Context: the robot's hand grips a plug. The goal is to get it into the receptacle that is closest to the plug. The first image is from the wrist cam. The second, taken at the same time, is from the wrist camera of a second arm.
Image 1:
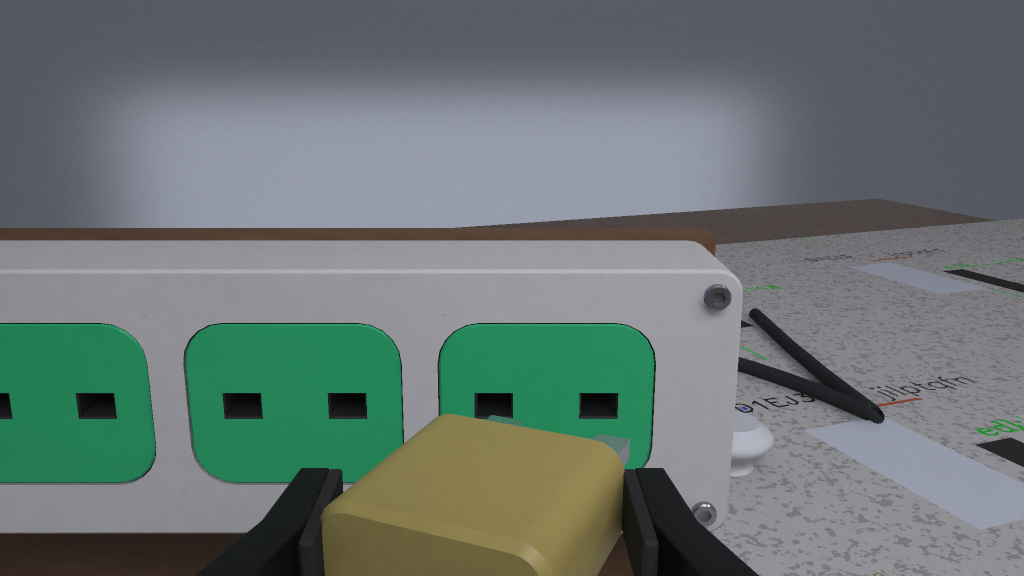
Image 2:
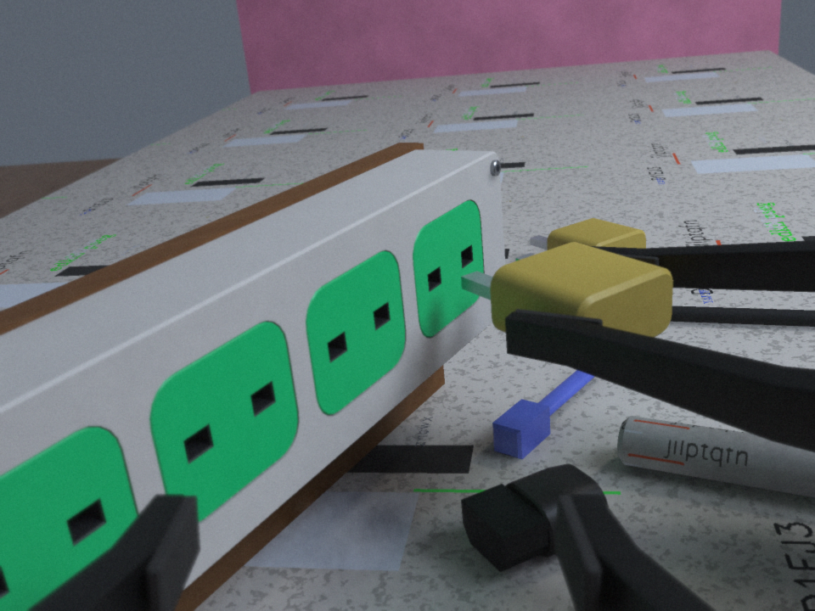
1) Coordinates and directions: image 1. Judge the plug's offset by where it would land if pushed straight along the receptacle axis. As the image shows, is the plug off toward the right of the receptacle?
Yes

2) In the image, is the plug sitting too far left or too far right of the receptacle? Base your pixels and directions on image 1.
Right

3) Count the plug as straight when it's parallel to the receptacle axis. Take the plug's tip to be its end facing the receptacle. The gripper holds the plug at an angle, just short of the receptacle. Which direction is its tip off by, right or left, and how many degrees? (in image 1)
Right, 24 degrees

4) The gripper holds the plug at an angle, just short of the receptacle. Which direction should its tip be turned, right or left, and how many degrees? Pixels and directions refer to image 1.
Left, 24 degrees

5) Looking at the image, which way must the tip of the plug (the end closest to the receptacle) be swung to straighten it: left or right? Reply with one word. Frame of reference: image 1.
left
